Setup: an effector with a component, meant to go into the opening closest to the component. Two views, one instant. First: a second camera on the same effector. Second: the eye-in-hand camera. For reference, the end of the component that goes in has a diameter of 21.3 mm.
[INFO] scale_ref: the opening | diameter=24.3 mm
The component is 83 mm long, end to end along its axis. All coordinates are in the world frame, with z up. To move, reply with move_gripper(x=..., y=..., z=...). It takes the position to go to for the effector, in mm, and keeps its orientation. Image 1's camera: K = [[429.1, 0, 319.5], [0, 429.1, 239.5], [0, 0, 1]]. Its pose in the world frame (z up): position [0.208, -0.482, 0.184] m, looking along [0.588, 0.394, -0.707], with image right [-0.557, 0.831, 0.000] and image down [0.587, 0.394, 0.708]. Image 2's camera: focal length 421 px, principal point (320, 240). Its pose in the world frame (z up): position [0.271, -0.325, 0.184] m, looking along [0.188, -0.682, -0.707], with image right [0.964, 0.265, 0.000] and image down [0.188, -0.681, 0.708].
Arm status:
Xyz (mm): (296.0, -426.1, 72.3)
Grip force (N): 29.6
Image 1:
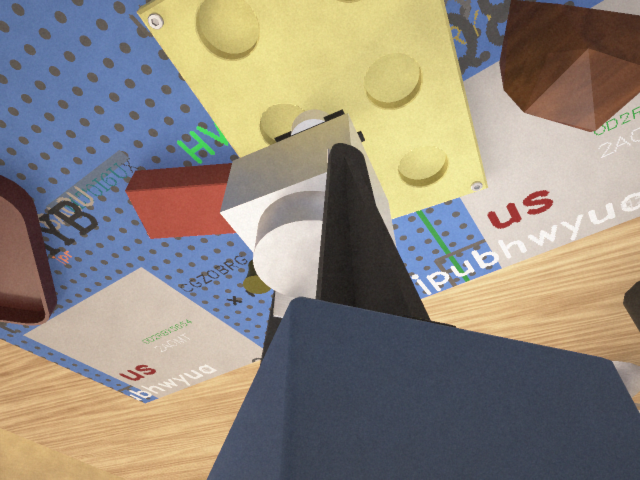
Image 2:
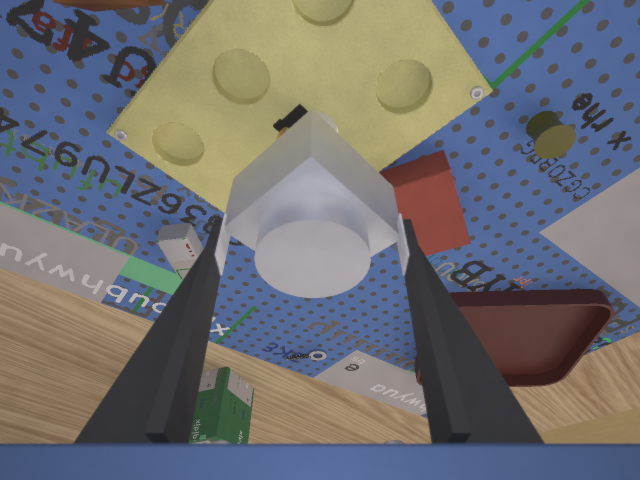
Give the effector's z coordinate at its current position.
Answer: 72.3

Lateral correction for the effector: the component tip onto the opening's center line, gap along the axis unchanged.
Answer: move_gripper(x=303.2, y=-437.2, z=72.3)
